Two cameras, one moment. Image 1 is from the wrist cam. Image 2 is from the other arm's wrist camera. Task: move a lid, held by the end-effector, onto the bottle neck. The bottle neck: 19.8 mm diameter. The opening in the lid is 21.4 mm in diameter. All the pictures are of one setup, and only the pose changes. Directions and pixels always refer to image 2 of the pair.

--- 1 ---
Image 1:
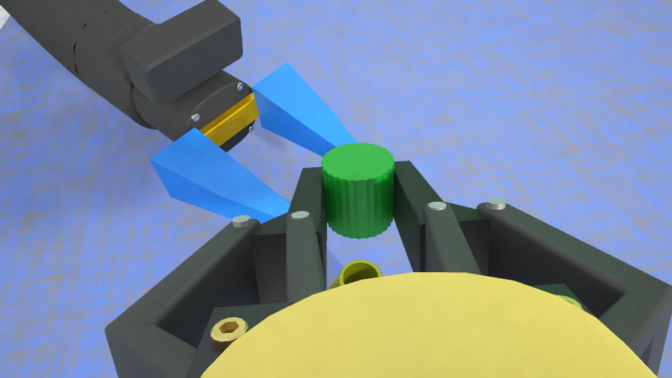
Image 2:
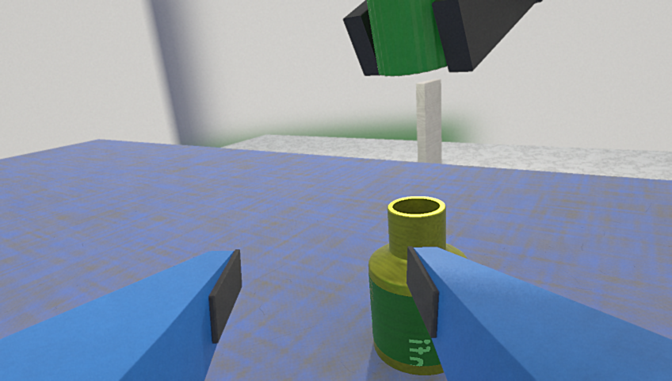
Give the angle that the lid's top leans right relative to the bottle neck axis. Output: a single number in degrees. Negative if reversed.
-6
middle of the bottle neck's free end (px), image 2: (416, 205)
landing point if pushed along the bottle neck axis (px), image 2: (421, 203)
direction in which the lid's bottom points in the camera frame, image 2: [0.21, 0.88, 0.42]
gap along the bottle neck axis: 46 mm

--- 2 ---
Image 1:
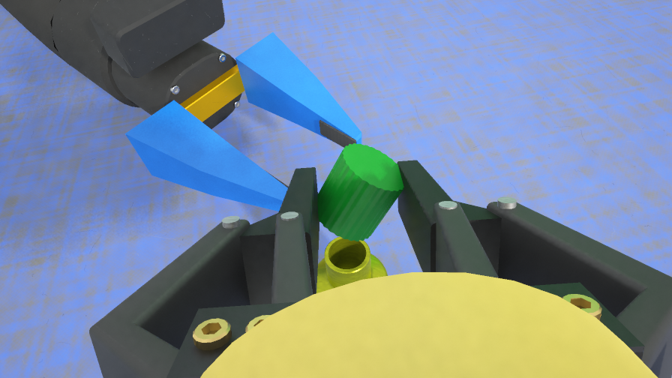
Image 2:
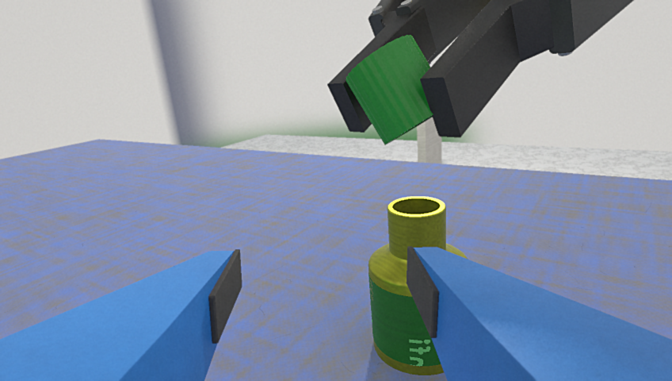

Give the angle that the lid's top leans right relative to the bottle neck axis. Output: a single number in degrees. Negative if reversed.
-29
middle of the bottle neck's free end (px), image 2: (416, 205)
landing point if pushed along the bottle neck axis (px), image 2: (419, 203)
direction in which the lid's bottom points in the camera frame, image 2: [0.52, 0.86, 0.01]
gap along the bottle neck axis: 27 mm

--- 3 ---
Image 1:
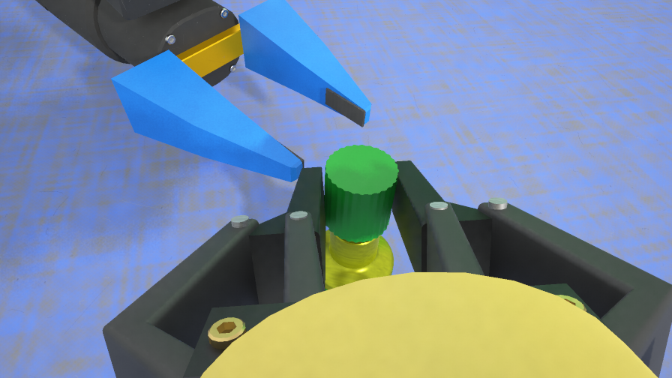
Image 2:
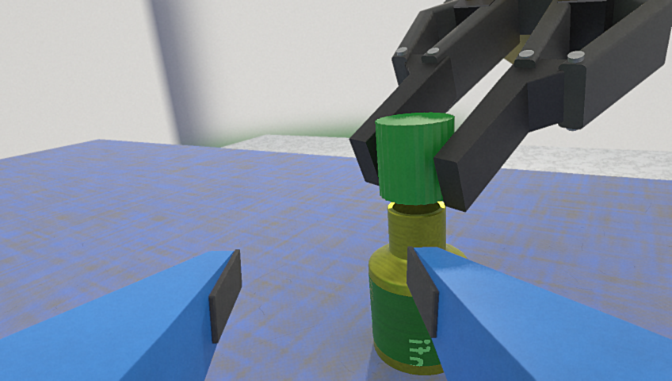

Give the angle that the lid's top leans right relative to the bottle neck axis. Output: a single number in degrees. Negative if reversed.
0
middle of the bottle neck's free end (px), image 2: (416, 205)
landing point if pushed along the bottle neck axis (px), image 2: (417, 205)
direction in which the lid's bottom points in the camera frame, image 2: [0.09, 0.95, 0.30]
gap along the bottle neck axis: 5 mm

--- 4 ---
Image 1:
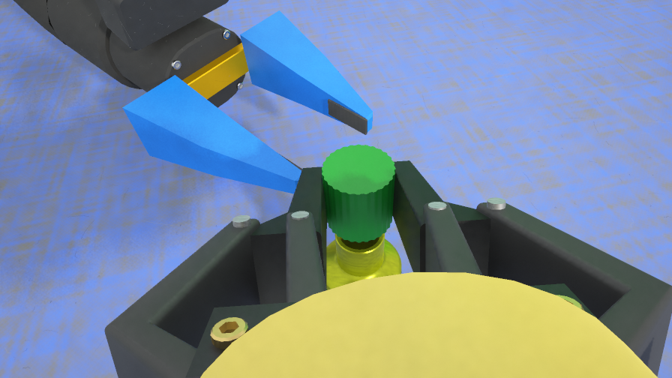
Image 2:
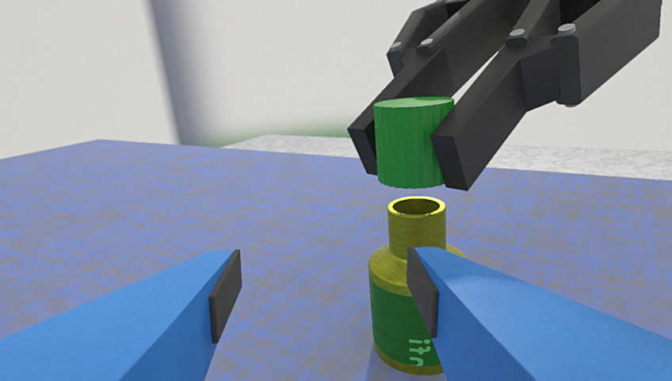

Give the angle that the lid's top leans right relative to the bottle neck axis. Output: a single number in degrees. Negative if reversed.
0
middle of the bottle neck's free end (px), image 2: (416, 205)
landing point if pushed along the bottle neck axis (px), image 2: (416, 205)
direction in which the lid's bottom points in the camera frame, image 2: [0.08, 0.95, 0.31]
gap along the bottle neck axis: 10 mm

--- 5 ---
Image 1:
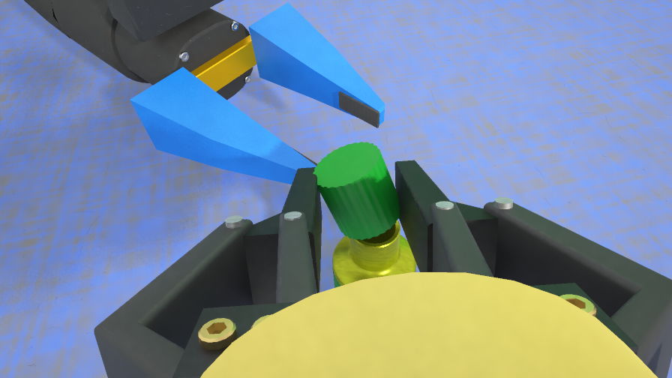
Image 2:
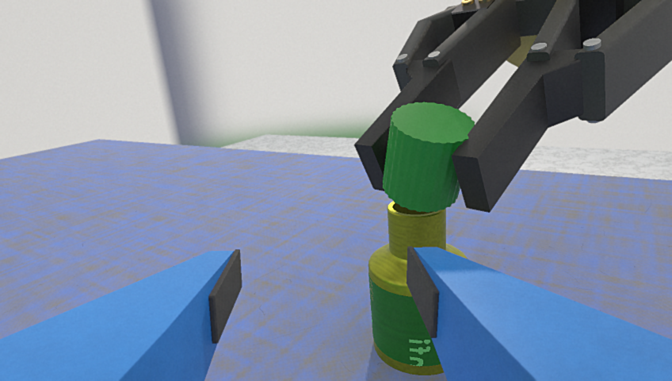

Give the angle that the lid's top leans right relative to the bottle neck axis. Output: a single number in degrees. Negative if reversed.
10
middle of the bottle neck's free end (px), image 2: (416, 205)
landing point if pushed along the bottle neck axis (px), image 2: (420, 206)
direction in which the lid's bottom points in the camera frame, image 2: [-0.04, 0.79, 0.61]
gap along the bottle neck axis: 7 mm

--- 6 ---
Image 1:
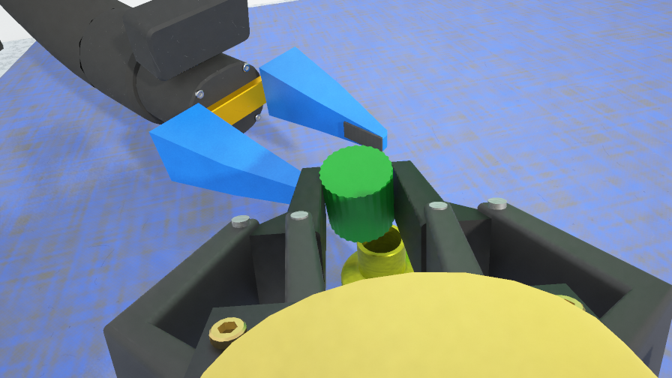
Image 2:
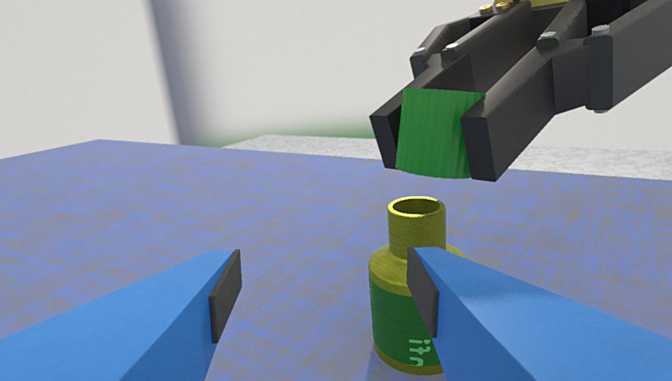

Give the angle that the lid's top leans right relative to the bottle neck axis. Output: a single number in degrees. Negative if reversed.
8
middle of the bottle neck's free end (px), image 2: (416, 205)
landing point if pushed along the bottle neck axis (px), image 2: (435, 209)
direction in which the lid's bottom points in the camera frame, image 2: [-0.07, 0.97, 0.23]
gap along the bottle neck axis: 13 mm
